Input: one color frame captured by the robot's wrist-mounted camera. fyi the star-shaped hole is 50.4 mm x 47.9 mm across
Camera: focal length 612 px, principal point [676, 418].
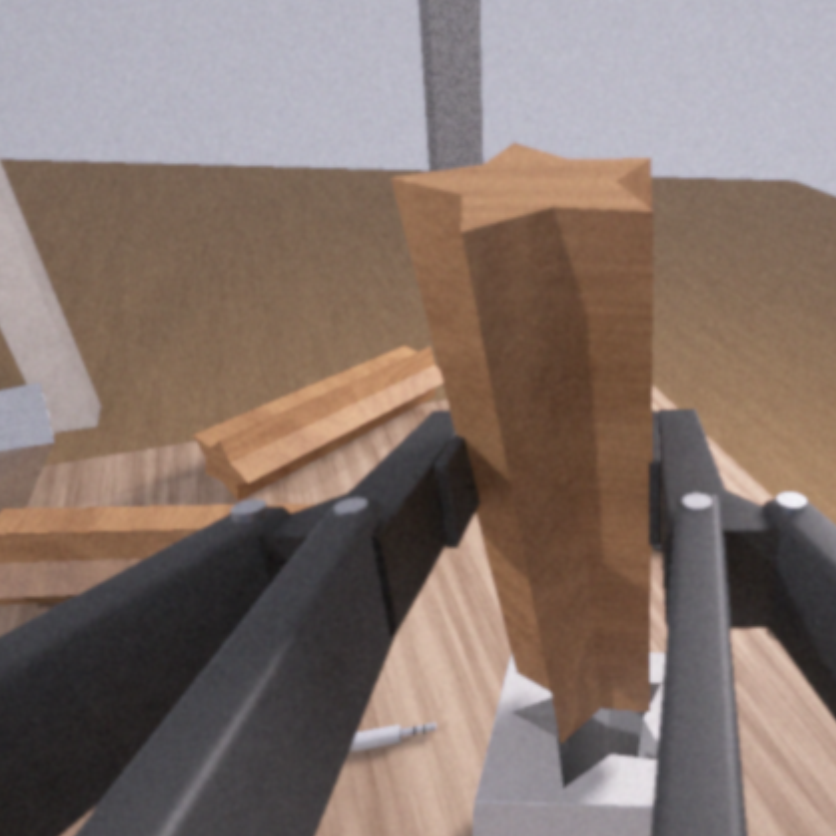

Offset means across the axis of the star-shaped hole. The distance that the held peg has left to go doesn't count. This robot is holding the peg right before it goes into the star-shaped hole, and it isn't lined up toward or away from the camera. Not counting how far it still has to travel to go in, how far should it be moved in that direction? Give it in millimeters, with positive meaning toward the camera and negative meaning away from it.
+4 mm
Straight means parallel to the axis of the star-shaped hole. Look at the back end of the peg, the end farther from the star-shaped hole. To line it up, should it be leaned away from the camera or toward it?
Away
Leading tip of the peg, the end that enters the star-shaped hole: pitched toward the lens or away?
Away
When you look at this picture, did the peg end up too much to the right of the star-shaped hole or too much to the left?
left
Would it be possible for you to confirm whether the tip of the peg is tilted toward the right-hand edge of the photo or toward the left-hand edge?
It is tilted toward the right-hand edge.
